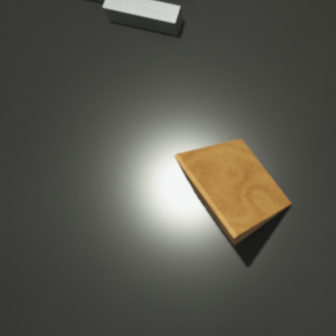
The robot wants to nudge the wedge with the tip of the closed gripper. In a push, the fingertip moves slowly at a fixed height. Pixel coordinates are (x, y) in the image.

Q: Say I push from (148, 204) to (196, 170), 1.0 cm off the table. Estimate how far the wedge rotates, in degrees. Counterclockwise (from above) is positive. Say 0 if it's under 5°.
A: -46

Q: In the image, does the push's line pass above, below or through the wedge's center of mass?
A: Above it

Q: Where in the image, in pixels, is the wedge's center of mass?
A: (229, 191)

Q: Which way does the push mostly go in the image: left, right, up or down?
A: right
